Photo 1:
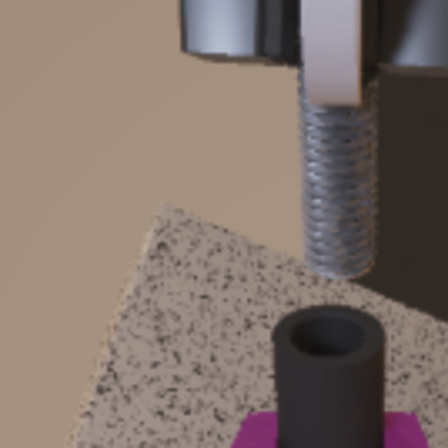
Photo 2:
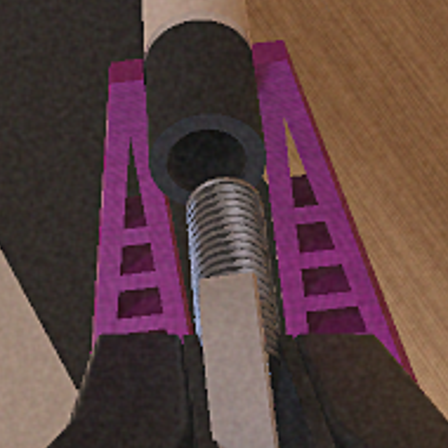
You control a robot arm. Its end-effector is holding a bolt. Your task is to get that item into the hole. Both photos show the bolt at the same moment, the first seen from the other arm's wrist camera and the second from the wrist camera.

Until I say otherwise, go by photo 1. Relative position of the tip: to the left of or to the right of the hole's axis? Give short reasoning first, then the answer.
Tip at [339, 262], hole at [328, 334]
Gap along the axis ≈ 8.8 mm
Pushed straight in, it lands at [340, 329]
Its miss has a component of 12.4 px to the right
Scale that way ≈ 8.89 px/mm
Offset = 12.4 / 8.89 = 1.4 mm
Answer: right
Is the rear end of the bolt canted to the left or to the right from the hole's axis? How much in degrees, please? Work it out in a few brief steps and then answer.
Tip at [339, 262]
20 mm back along its center line: [337, 84]
If it were straight, that would be at [335, 85]
The difference has a component of 1.8 px to the right
At about 10.24 px/mm, that's 1.8 / 10.24 = 0.2 mm
Its rear end leans asin(0.2 / 20) = 1° that way, so its tip points to the left
Answer: 1° right
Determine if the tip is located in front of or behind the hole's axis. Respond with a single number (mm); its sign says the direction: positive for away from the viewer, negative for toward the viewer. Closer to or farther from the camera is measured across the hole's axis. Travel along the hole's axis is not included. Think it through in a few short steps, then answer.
Photo 1: tip at [339, 262], hole at [328, 334]
Photo 2: tip at [224, 205], hole at [207, 162]
Let g be the gap along the axis, d the offset away from photo 1's camera, and s the offset to the right in photo 1
s ≈ 1.4 mm
In photo 1 it looks 7.8 mm out along the axis: 0.83 g + 0.56 d = 7.8
In photo 2 it looks 4.6 mm out along the axis: 0.61 g - 0.79 d - 0.07 s = 4.6
Solving: g = 8.8 mm, d = 0.9 mm
Answer: +0.9
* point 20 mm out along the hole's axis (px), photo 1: [323, 171]
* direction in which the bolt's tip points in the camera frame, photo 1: [-0.02, 0.77, 0.64]
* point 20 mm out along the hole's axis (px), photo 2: [218, 285]
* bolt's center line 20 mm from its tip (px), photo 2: [239, 339]
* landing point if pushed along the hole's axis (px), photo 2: [219, 153]
